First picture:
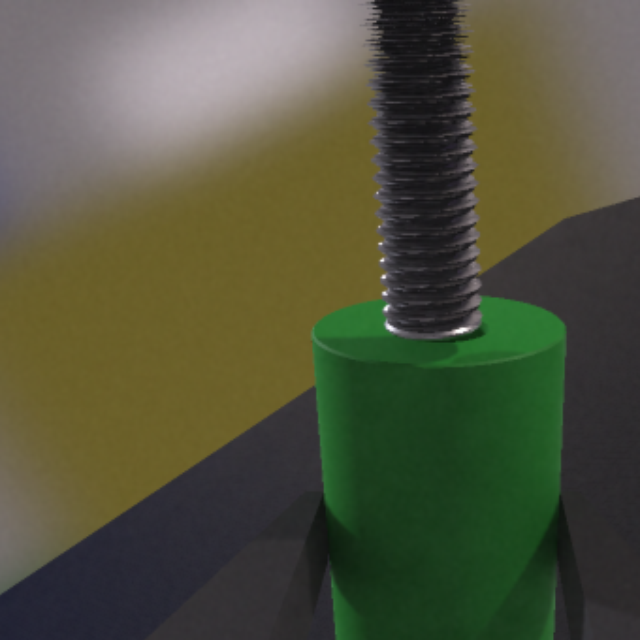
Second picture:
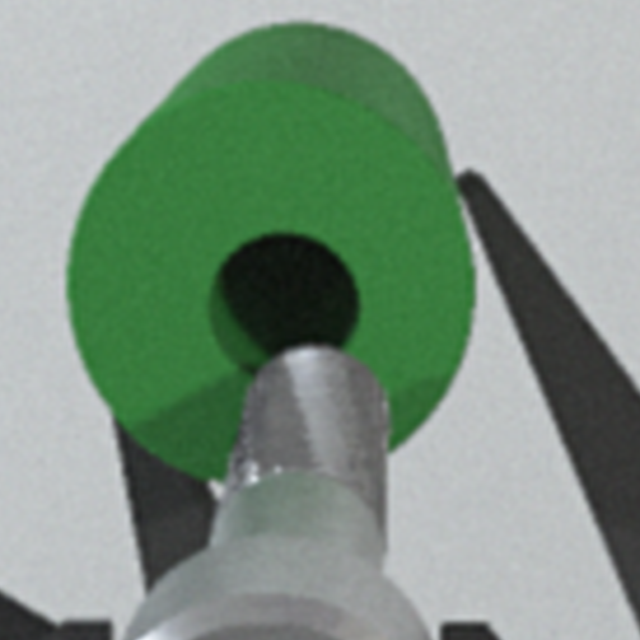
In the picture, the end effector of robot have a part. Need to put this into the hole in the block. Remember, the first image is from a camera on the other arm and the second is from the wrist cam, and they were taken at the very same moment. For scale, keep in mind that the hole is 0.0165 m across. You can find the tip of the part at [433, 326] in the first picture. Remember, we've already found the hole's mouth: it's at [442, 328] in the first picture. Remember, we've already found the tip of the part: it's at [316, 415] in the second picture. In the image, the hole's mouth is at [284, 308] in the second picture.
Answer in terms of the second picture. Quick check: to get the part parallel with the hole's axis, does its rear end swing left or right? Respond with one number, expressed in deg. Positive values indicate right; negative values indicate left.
1
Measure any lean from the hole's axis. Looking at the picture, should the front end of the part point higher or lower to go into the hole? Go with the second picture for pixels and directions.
lower
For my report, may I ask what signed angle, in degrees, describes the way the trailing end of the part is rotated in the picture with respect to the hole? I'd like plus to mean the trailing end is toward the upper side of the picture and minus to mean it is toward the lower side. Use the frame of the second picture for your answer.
-2°
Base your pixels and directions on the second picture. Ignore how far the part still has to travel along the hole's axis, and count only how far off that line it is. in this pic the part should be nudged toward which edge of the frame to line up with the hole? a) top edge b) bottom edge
a
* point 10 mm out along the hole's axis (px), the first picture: [441, 270]
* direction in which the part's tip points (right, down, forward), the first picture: [0.03, 0.88, 0.48]
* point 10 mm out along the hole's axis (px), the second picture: [280, 325]
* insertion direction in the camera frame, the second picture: [0.00, -0.32, 0.95]
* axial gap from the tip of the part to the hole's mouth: 3.7 mm
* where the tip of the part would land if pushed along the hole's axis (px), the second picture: [317, 408]
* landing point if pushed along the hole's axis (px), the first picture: [433, 348]
